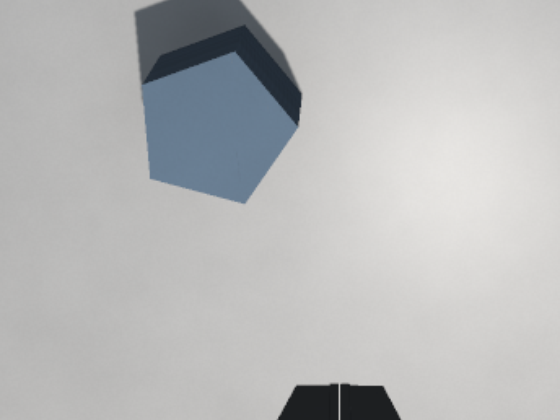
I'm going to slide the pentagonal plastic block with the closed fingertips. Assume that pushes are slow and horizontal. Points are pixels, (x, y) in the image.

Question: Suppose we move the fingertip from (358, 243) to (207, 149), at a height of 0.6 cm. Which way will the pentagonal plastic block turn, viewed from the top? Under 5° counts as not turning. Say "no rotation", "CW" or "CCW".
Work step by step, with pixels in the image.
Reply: In the image, it goes mostly left.
The center of mass is at (220, 112). Projected to the push's height, it's at (223, 103).
The push's line passes below the center of mass.
Pushing left, below the center of mass, turns it clockwise.
Answer: CW
